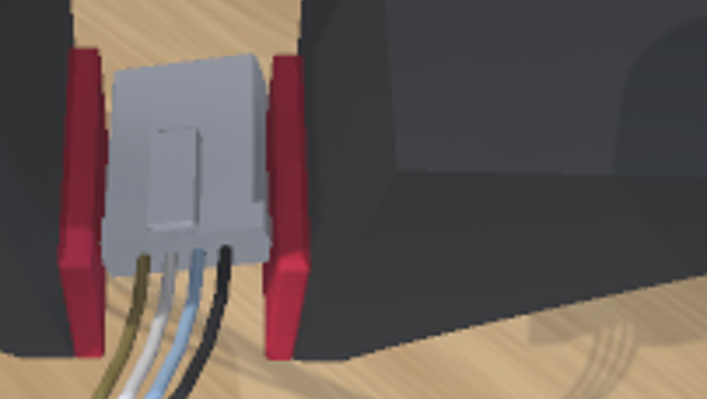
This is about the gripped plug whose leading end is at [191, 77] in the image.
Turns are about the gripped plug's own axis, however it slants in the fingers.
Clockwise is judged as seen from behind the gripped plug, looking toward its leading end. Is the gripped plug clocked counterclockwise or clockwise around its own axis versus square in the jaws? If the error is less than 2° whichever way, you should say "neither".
counterclockwise
